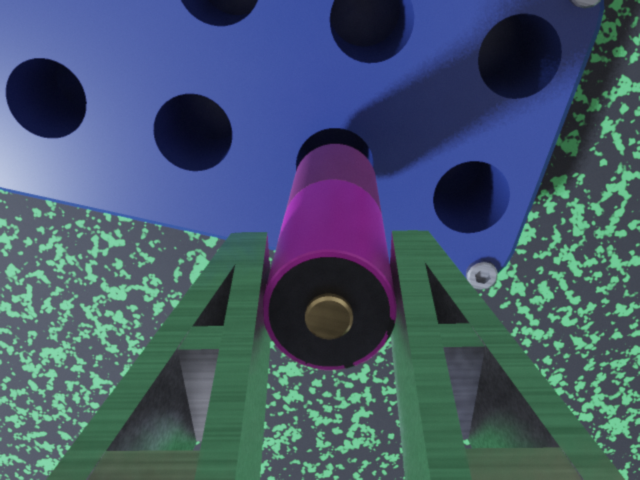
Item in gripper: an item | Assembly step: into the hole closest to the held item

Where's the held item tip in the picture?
(335, 183)
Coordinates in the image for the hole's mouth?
(334, 166)
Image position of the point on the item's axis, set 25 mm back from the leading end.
(332, 232)
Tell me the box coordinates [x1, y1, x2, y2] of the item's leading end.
[294, 143, 375, 222]
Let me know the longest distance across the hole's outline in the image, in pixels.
78
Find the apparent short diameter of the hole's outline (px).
74
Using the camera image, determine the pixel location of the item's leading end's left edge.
(294, 185)
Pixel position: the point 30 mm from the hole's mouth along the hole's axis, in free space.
(336, 223)
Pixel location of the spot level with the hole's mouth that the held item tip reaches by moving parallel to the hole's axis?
(334, 166)
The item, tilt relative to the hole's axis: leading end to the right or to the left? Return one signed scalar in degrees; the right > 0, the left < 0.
+1
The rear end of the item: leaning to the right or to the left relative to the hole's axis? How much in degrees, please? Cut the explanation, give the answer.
1° left
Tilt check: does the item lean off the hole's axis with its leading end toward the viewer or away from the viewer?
away
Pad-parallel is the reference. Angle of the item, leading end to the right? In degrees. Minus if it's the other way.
+1
